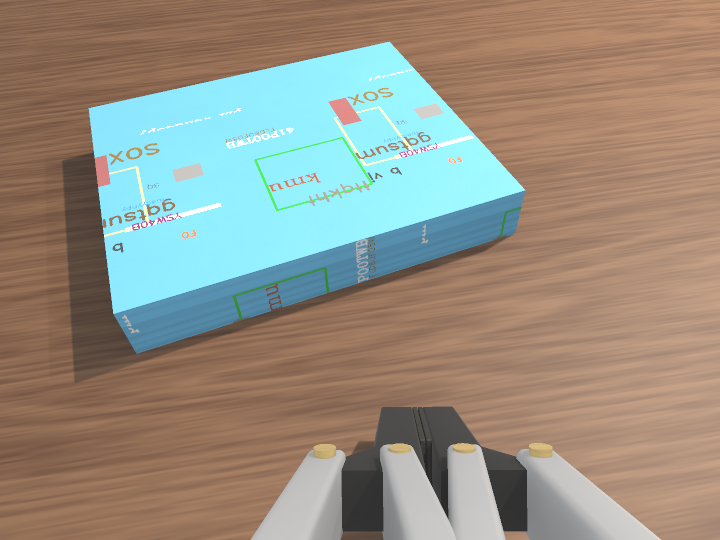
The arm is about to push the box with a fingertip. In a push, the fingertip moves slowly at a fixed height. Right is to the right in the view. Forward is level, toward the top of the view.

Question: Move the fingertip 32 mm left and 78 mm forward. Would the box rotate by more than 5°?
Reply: No

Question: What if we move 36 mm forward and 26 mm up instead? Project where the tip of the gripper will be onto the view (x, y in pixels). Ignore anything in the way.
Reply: (412, 267)

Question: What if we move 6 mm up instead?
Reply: (418, 418)

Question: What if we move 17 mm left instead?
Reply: (356, 429)
